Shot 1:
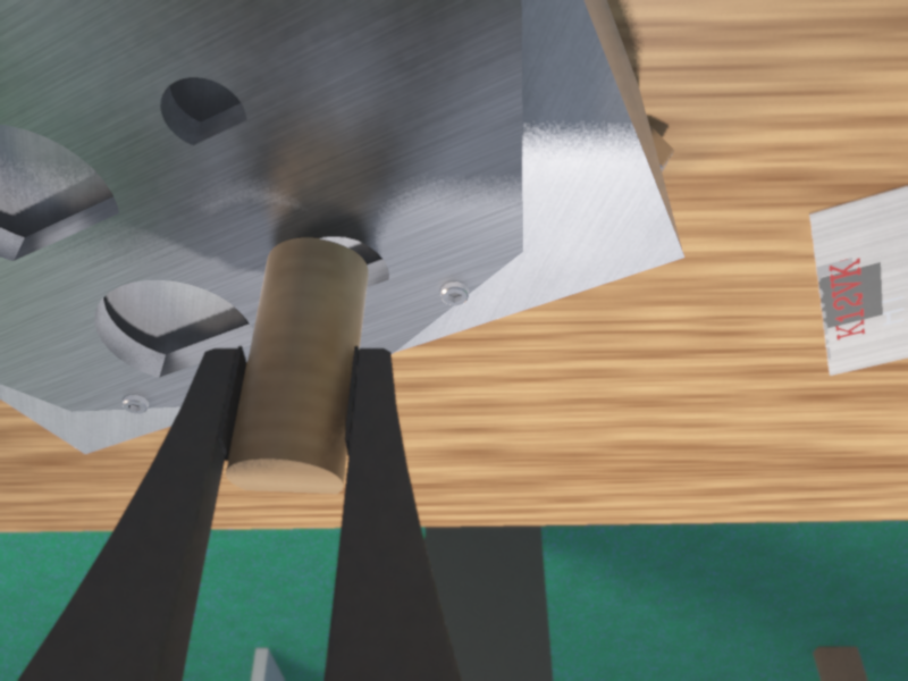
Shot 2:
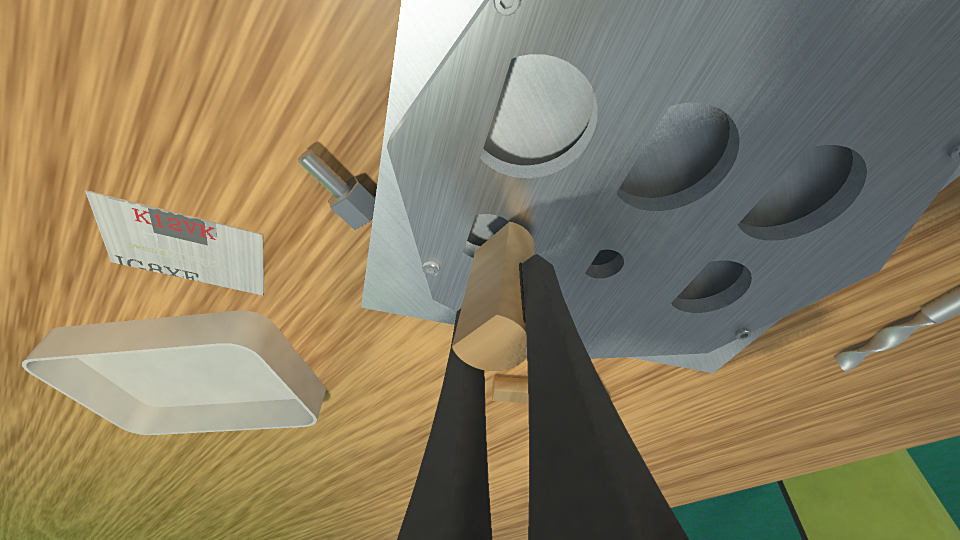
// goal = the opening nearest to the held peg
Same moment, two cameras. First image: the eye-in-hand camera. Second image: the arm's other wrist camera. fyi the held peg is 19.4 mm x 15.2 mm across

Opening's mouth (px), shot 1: x=339, y=274
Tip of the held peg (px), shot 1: x=318, y=268
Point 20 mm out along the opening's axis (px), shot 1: x=329, y=351
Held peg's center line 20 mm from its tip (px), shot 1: x=304, y=359
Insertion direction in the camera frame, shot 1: [0.00, -0.76, 0.65]
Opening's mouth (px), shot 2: x=486, y=238
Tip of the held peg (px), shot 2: x=504, y=247
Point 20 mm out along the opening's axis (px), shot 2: x=485, y=283
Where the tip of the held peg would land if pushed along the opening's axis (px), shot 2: x=504, y=240
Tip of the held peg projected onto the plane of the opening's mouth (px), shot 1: x=320, y=256

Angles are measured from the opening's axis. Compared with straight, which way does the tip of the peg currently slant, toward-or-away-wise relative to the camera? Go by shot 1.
Toward the camera

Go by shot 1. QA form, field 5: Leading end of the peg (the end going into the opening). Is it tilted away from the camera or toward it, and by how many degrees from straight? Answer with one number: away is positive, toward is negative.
-11.0°

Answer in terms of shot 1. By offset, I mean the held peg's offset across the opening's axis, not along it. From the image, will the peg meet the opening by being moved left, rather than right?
No

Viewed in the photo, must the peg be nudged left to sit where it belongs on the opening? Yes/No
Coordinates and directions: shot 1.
No

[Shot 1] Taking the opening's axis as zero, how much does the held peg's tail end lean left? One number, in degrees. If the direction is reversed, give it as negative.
0.7

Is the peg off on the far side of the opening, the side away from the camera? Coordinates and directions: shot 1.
No

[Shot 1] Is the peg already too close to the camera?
Yes

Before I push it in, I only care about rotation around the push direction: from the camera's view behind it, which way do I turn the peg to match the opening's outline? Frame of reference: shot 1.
Counterclockwise

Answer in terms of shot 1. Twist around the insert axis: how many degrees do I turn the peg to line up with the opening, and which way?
26.4°, counterclockwise
